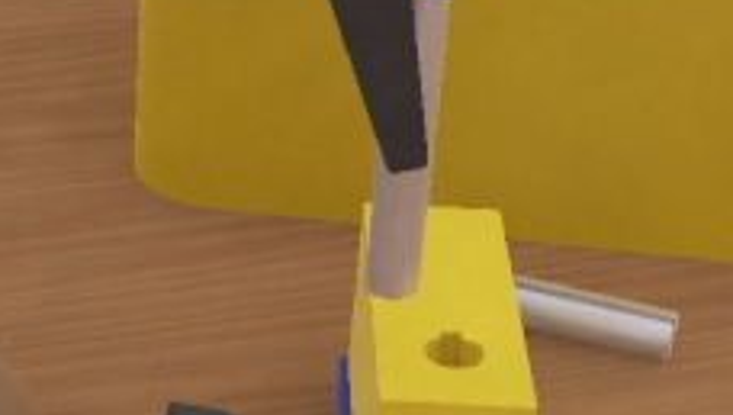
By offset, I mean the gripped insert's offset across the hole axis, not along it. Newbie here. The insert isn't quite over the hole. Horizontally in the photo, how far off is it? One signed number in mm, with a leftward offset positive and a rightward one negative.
+9.1 mm
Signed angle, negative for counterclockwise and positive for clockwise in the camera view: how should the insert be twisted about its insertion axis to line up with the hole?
-11°
